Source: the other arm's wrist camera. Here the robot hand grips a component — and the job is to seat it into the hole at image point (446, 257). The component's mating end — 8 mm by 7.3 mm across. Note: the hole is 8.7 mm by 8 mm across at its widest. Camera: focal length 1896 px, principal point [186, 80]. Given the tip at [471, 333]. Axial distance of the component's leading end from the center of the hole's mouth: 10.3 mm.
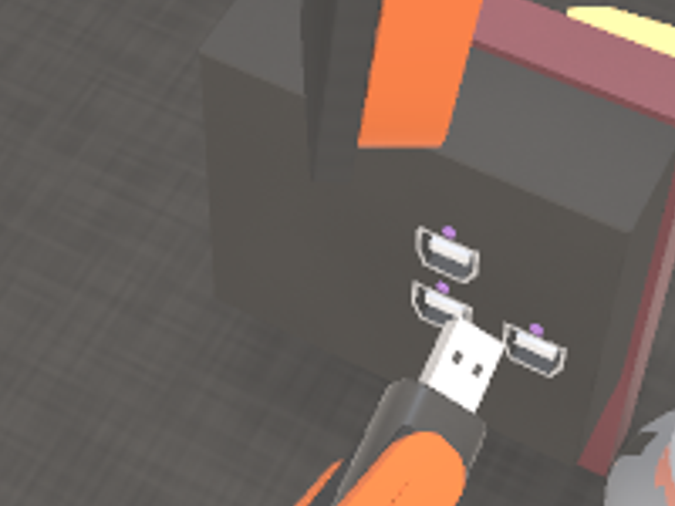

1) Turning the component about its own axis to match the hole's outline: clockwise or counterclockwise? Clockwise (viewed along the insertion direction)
Counterclockwise
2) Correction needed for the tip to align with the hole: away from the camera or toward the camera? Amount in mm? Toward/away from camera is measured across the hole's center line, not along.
Away, 2 mm
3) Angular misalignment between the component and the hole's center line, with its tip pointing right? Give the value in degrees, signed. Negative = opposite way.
-5
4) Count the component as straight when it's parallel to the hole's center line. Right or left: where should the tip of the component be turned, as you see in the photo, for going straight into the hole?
right
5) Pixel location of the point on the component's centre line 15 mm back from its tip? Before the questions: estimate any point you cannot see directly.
[430, 423]
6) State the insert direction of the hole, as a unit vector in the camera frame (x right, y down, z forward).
[0.51, -0.68, 0.53]
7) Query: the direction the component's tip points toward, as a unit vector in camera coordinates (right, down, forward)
[0.45, -0.80, 0.39]
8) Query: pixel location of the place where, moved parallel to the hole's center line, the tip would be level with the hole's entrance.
[501, 281]
